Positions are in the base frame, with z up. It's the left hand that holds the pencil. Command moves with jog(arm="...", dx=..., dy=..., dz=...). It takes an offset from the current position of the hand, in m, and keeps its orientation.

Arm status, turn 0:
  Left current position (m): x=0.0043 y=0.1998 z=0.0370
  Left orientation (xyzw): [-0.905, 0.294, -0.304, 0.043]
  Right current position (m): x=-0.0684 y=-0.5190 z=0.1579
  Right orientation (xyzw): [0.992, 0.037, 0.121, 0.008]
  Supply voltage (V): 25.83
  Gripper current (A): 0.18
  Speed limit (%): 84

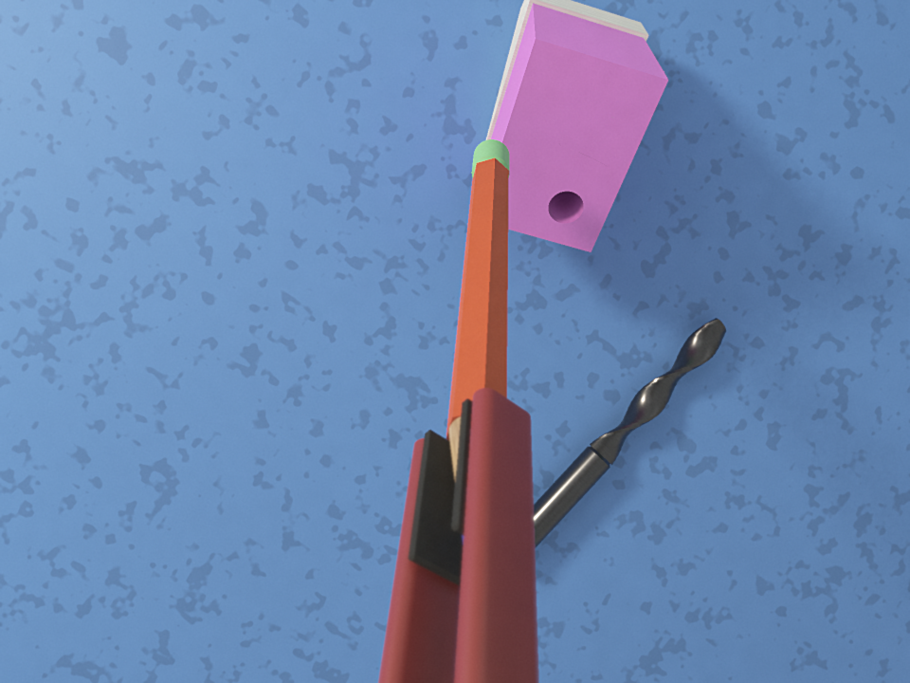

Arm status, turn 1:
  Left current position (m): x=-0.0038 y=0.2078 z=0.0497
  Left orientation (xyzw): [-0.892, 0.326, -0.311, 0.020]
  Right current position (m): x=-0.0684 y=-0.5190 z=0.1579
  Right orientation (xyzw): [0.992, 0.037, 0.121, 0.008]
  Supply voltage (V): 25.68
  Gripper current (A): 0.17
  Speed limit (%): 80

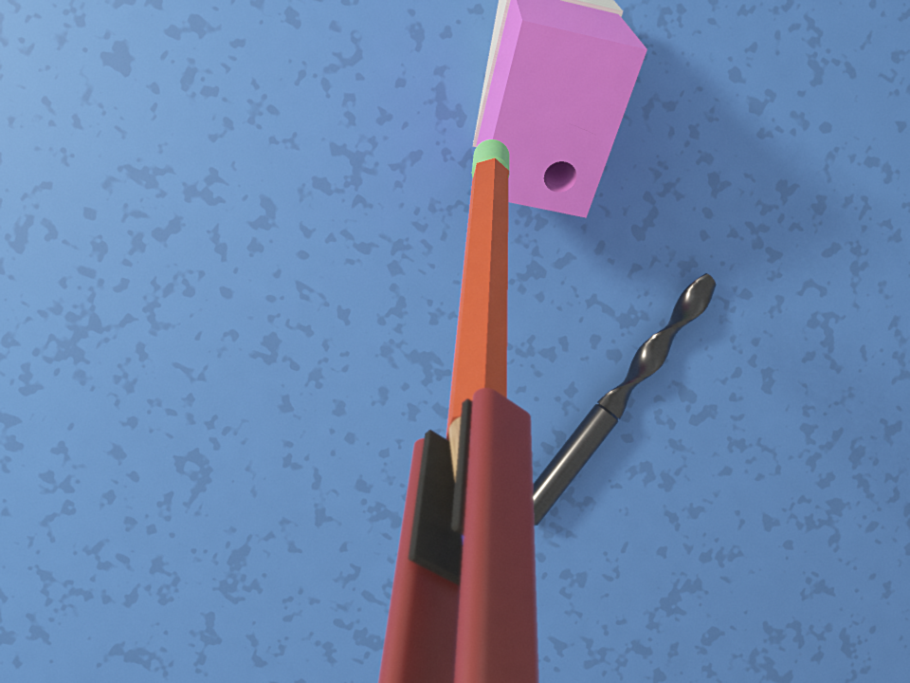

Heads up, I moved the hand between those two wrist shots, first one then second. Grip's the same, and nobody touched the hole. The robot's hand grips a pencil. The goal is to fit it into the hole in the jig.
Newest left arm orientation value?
[-0.892, 0.326, -0.311, 0.020]

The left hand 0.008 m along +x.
jog(arm="left", dx=0.0080, dy=0.0000, dz=0.0000)
